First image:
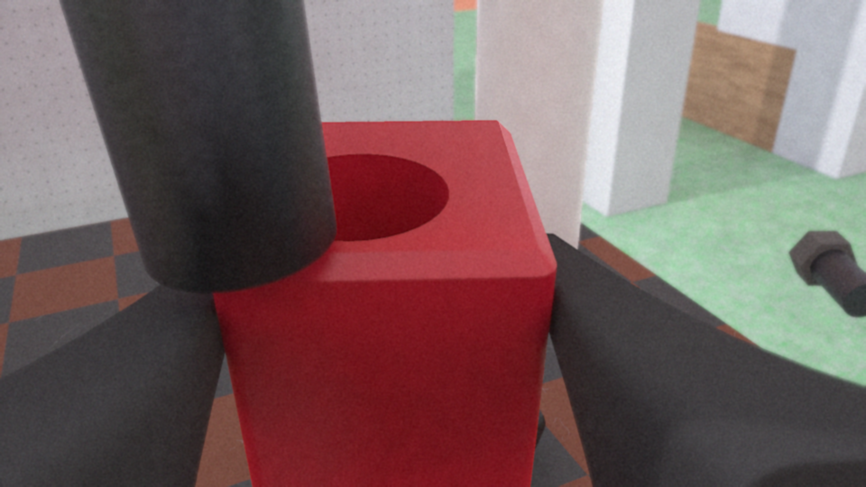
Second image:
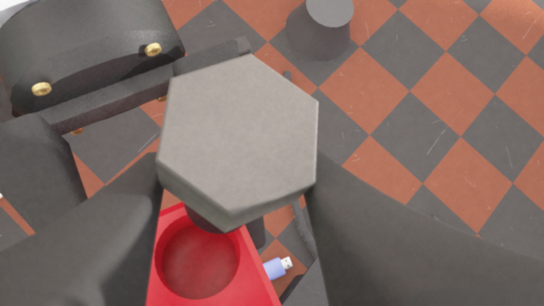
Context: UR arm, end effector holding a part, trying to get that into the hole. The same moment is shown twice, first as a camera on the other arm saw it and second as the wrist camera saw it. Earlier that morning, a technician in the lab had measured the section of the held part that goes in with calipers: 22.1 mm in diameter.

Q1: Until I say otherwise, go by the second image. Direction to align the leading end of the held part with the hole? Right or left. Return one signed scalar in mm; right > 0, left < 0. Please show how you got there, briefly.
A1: Tip at (220, 197), hole at (197, 254)
Gap along the axis ≈ 0.8 mm
Pushed straight in, it lands at (220, 198)
Its miss has a component of 19.4 px right
Scale that way ≈ 3.36 px/mm
Offset = 19.4 / 3.36 = 5.8 mm
Answer: -5.8
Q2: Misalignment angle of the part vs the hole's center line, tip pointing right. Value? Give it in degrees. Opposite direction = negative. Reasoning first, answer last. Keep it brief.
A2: Tip at (220, 197)
50 mm back along its center line: (239, 137)
If it were straight, that would be at (223, 138)
The difference has a component of 15.9 px right
At about 5.04 px/mm, that's 15.9 / 5.04 = 3.2 mm
Its rear end leans asin(3.2 / 50) = 4° that way, so its tip points left
Answer: -4
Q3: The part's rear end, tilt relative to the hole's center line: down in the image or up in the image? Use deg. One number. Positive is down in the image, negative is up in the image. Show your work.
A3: Tip at (220, 197)
50 mm back along its center line: (239, 137)
If it were straight, that would be at (223, 138)
The difference has a component of 1.2 px up in the image
At about 4.67 px/mm, that's 1.2 / 4.67 = 0.3 mm
Its rear end leans asin(0.3 / 50) = 0° that way
Answer: 0
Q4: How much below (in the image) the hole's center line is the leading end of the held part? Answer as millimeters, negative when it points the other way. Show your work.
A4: Tip at (220, 197), hole at (197, 254)
Gap along the axis ≈ 0.8 mm
Pushed straight in, it lands at (220, 198)
Its miss has a component of 56.7 px up in the image
Scale that way ≈ 3.32 px/mm
Offset = 56.7 / 3.32 = 17.1 mm
Answer: -17.1
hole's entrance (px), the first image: (356, 192)
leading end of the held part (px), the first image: (242, 239)
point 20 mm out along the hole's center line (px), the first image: (347, 43)
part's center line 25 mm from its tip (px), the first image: (192, 20)
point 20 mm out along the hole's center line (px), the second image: (195, 245)
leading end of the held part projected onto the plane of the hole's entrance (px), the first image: (243, 245)
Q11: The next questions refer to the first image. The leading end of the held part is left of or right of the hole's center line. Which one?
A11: left
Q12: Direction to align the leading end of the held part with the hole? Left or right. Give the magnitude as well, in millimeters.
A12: right, 14.6 mm
